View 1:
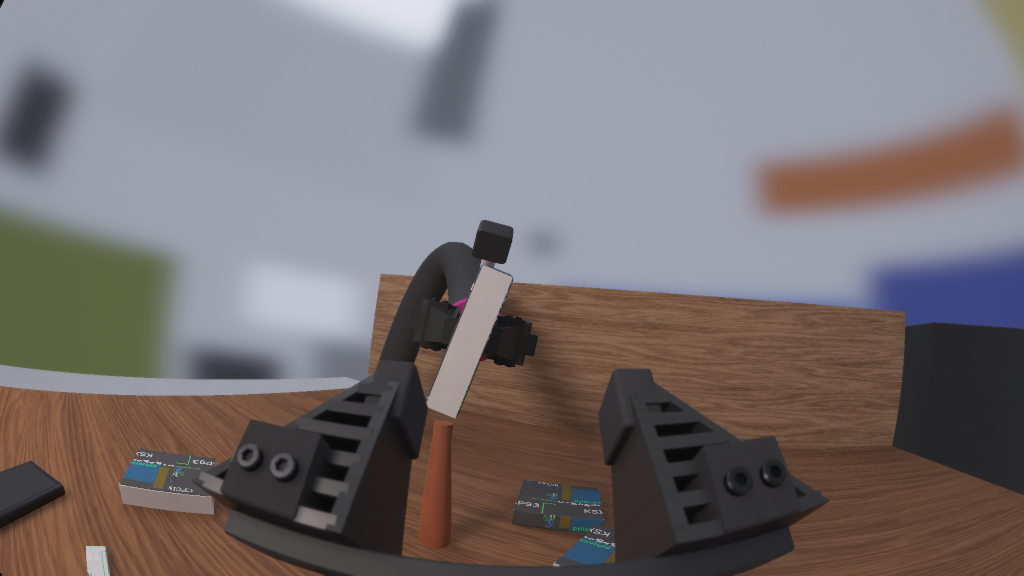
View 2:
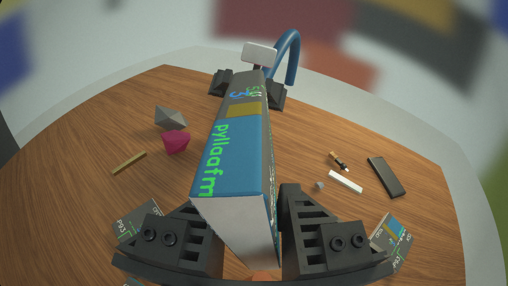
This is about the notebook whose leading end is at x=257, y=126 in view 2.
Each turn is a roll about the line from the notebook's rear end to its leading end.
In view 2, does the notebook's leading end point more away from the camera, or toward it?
Away
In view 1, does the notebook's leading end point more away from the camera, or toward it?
Toward
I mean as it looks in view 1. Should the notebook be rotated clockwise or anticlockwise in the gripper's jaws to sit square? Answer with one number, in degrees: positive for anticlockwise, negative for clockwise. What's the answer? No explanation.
10
